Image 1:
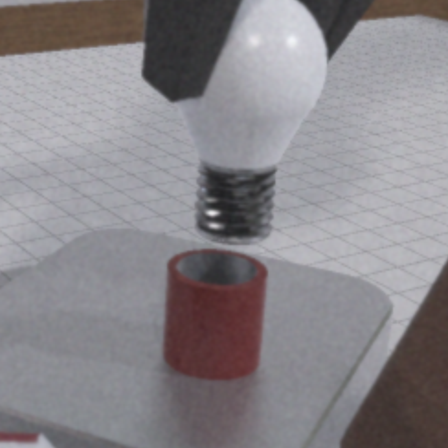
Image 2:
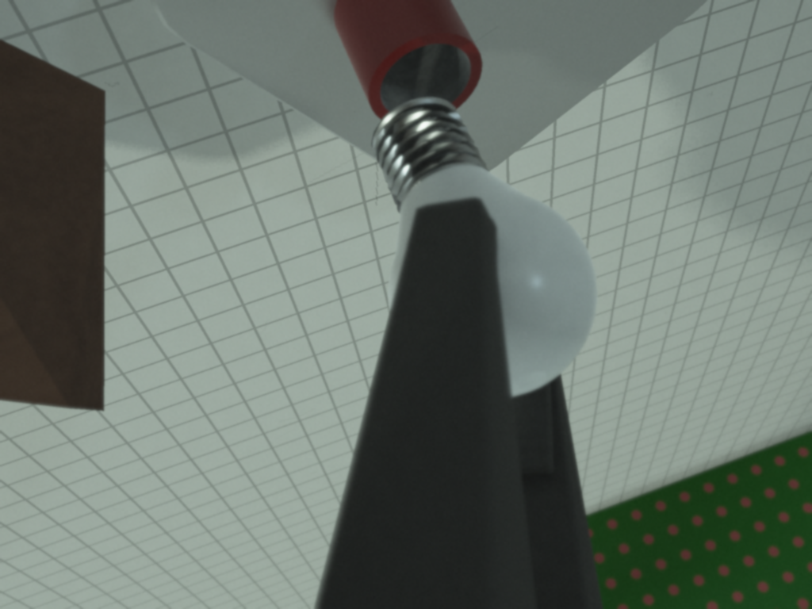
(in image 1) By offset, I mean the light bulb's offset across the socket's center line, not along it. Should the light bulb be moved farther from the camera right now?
Yes
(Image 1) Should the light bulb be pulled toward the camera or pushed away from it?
pushed
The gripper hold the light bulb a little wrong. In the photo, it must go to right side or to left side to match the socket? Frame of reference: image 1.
Left side
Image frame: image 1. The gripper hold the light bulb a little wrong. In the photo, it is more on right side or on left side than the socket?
Right side
